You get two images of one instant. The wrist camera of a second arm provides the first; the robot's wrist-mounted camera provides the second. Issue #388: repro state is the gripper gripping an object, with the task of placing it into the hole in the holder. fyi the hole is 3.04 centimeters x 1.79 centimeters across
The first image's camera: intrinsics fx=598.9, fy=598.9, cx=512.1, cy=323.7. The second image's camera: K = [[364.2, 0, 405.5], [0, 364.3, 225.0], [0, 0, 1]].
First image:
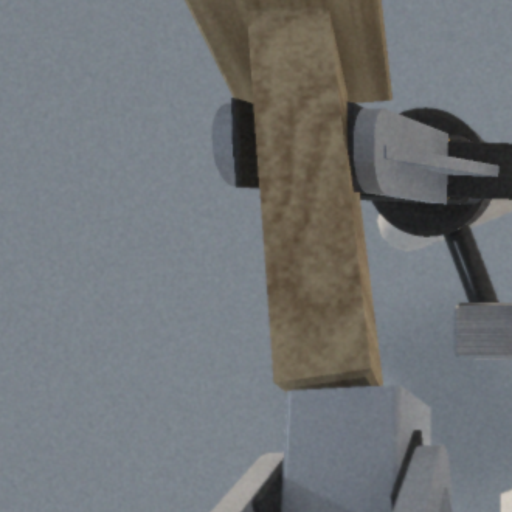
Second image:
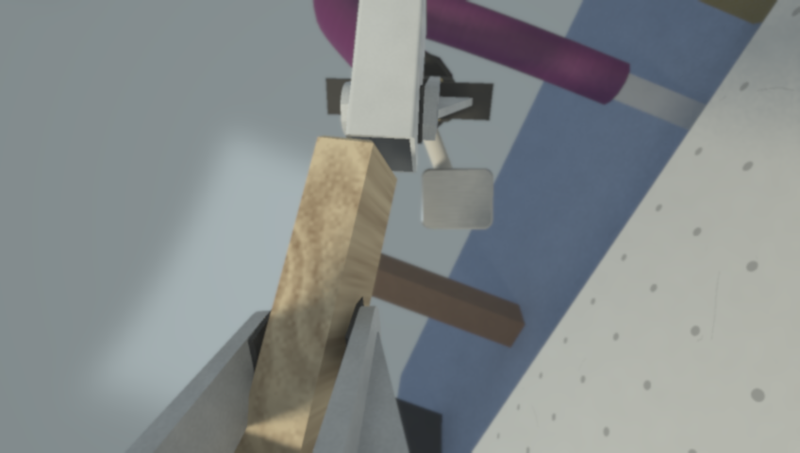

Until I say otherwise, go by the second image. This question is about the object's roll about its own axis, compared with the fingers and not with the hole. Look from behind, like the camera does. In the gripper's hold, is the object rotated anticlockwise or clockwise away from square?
It's rotated anticlockwise by 8.9 degrees.
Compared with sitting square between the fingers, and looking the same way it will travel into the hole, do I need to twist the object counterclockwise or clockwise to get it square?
clockwise
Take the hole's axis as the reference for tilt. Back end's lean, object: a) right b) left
b
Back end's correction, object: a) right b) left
a
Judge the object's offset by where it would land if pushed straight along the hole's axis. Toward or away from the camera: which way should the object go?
Away from the camera
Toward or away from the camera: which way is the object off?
Toward the camera
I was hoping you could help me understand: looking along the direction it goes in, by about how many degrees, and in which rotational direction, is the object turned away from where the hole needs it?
9.1° counterclockwise
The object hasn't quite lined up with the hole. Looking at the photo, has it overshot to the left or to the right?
It has overshot to the left.
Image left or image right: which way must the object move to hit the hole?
Image right
